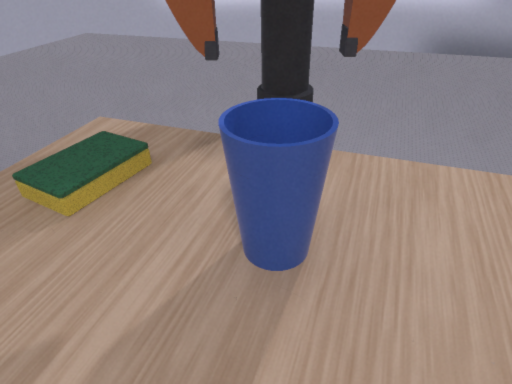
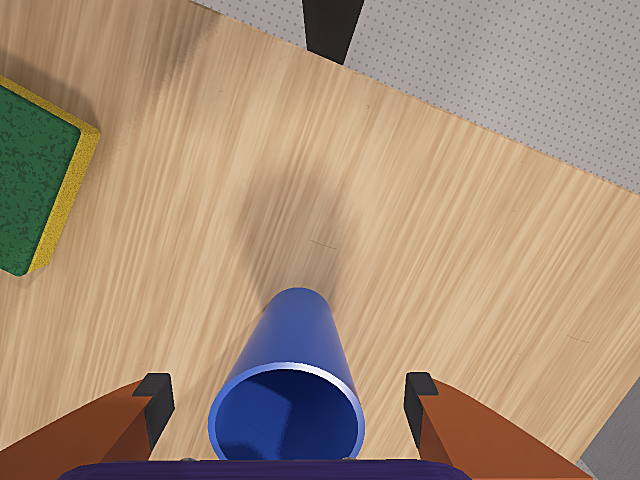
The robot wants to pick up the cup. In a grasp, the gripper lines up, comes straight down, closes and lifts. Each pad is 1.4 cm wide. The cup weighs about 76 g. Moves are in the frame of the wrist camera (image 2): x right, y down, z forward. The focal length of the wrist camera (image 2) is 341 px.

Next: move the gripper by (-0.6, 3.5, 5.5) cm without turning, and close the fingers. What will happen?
It's held firmly, and lifts cleanly.
